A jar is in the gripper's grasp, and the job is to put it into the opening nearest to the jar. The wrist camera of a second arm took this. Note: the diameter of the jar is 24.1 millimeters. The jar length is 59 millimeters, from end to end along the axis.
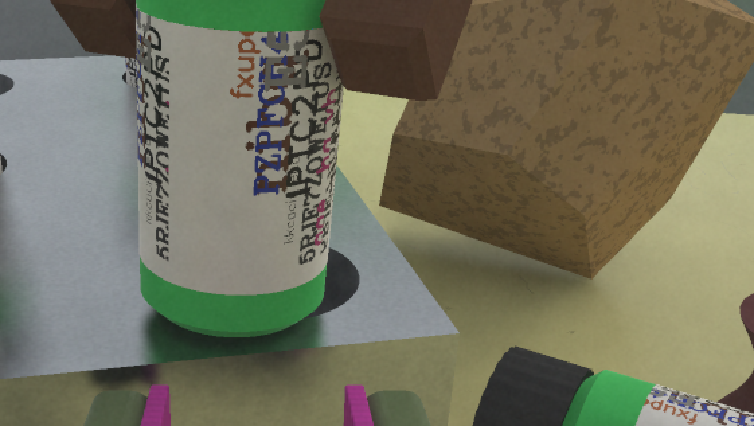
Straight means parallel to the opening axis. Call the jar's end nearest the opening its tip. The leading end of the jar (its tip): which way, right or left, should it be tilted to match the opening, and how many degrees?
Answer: Right, 2°
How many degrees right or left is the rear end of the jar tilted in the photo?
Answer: 2° right.
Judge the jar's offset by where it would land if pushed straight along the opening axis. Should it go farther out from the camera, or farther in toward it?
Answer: Farther out from the camera, 8.3 mm.
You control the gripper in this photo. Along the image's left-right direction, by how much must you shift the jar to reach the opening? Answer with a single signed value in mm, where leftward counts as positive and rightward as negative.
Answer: -4.7 mm
